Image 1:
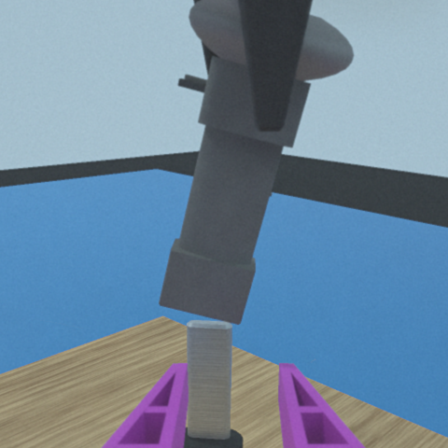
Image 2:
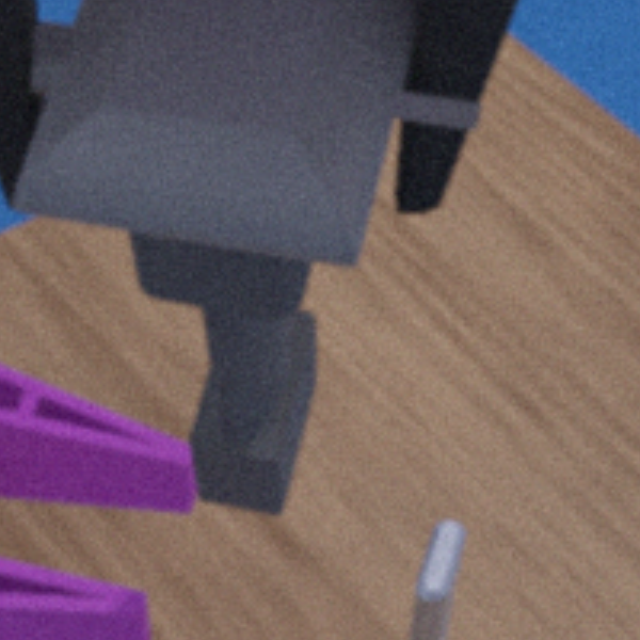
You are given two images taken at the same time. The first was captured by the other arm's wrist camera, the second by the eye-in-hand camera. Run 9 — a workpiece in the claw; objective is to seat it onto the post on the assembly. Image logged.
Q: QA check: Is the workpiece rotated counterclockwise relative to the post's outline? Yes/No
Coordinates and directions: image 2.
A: Yes
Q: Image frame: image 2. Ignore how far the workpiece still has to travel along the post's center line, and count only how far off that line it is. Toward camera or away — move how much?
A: 3.6 mm toward the camera.
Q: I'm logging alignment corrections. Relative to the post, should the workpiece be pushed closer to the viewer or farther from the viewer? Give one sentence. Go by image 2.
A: It should be pushed closer to the viewer.
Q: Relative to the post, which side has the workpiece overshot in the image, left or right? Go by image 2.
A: Left
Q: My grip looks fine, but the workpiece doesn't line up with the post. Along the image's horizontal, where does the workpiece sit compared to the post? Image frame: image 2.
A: To the left of it.
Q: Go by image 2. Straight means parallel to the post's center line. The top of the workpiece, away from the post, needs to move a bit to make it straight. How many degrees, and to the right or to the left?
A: 2° to the right
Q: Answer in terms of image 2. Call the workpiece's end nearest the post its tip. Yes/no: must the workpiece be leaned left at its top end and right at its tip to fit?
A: no
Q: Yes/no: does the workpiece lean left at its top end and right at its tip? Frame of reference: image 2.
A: yes
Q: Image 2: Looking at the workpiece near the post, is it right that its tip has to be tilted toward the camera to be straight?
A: Yes
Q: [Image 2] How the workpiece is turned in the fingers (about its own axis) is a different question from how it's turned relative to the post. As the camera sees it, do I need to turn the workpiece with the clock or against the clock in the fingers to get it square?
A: against
